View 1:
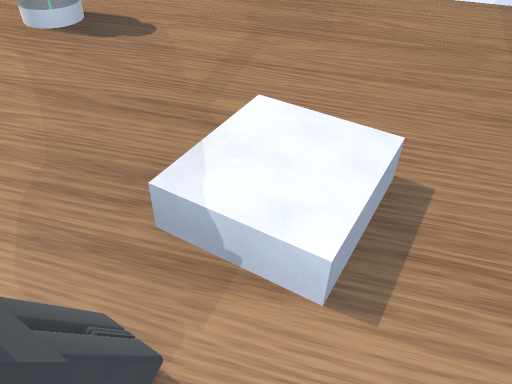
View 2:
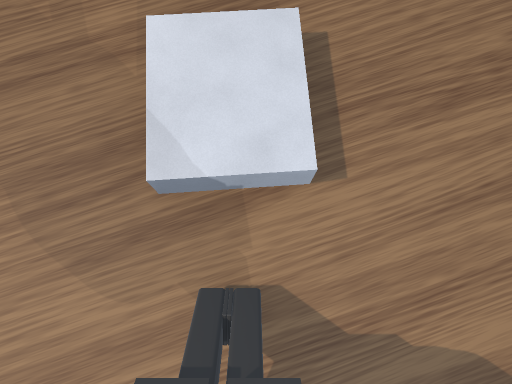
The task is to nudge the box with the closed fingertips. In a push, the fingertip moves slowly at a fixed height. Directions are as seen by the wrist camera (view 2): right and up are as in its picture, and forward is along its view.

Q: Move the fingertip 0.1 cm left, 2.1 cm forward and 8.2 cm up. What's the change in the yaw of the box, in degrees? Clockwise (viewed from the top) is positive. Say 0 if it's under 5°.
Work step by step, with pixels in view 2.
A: The push goes from [229, 301] to [230, 129].
In view 2, it goes mostly up.
The center of mass is at [228, 100].
The push's line passes through the center of mass.
Pushing up, through the center of mass, slides it with almost no turn.
Answer: 0

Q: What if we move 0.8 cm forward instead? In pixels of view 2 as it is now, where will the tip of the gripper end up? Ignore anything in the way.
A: [231, 296]

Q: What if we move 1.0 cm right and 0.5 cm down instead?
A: [251, 313]

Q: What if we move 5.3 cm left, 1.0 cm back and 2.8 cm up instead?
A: [106, 244]
